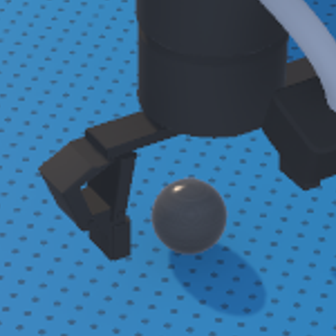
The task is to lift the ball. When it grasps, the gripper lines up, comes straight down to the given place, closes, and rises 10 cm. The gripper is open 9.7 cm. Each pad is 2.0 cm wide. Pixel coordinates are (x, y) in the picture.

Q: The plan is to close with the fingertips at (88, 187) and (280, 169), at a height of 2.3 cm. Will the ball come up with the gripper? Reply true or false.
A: false
